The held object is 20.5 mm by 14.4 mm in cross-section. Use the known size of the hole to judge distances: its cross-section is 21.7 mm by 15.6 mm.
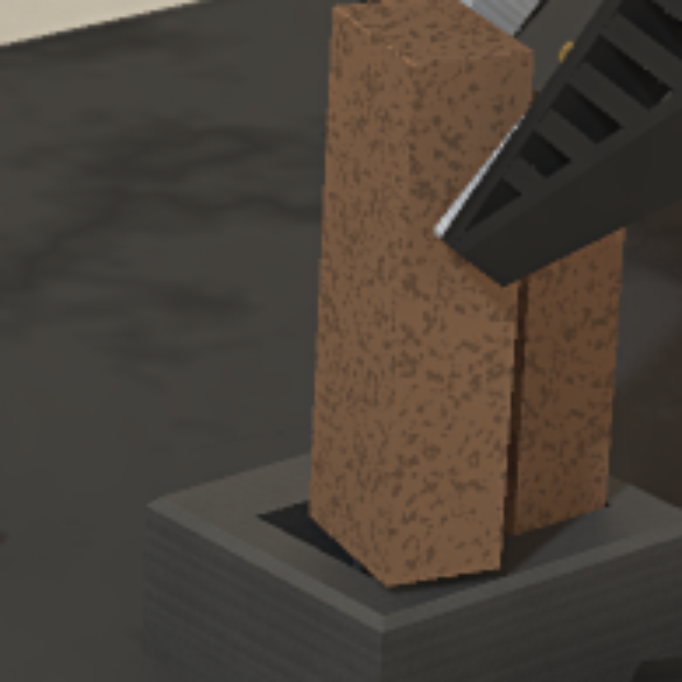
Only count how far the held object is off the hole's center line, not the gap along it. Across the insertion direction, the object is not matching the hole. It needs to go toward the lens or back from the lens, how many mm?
Back from the lens, 7 mm.
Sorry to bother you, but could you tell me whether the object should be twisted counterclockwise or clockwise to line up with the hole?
Counterclockwise
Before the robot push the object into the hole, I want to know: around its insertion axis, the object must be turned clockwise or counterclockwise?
Counterclockwise
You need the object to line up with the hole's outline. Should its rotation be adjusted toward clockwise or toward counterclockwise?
It should be adjusted toward counterclockwise.
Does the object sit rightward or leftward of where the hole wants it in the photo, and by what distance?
Rightward, 4 mm
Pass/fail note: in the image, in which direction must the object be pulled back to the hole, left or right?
Left
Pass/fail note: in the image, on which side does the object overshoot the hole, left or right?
Right
